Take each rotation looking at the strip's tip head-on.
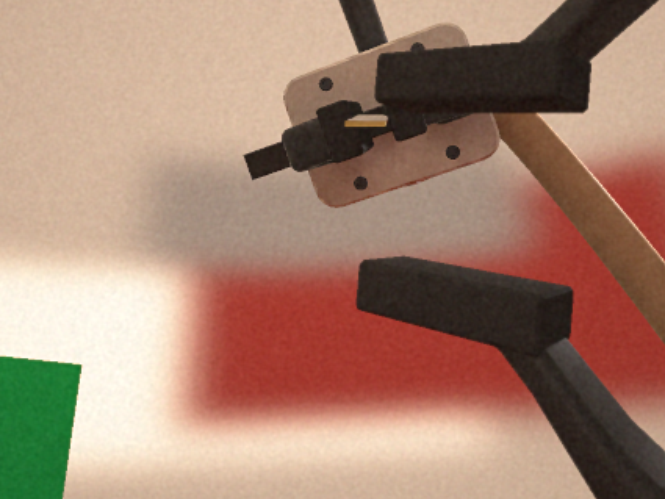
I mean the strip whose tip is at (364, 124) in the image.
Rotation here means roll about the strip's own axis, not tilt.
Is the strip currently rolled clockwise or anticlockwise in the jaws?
clockwise
